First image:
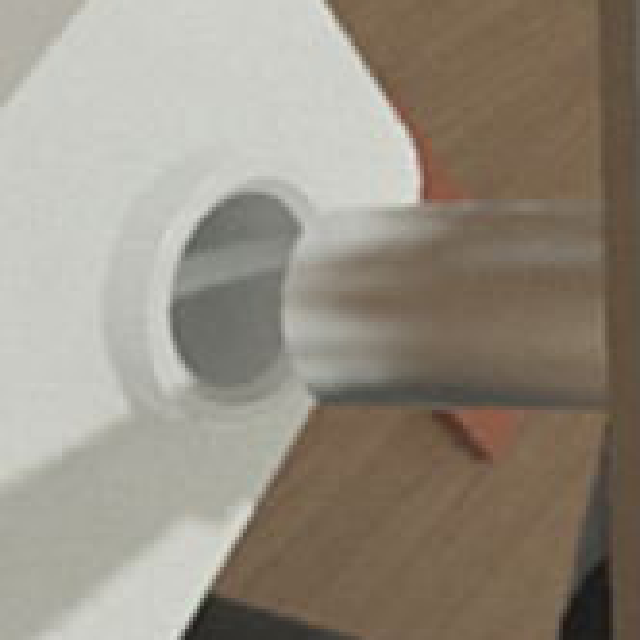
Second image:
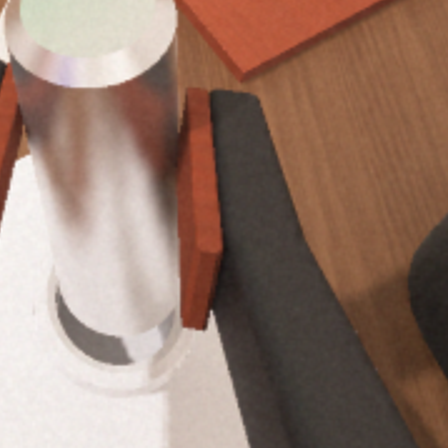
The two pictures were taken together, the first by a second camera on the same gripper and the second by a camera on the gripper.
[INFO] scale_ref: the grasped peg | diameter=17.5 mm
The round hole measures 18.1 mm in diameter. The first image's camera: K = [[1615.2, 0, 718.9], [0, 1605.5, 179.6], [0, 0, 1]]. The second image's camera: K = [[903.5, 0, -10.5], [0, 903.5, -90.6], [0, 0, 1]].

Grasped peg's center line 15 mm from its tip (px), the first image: (475,305)
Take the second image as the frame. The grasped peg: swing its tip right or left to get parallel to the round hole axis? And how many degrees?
9° left
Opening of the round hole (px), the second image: (115,297)
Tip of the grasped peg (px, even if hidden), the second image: (120,280)
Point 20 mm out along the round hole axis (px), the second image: (127,250)
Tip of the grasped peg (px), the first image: (325,306)
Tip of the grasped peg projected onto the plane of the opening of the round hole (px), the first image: (255,292)
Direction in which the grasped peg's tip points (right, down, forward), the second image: [0.15, 0.73, 0.66]
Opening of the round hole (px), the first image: (254,292)
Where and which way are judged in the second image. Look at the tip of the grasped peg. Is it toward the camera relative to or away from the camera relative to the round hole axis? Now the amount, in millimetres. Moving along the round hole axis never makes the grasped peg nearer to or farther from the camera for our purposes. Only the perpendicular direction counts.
0 mm
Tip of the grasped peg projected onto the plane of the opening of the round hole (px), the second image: (116,297)
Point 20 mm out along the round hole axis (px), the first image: (438,330)
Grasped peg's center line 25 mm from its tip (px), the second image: (109,188)
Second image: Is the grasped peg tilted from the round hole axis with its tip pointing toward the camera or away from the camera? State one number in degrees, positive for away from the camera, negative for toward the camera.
-5
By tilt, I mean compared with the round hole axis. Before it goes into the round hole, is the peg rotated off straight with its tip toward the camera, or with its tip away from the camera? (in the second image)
It's rotated with its tip toward the camera.
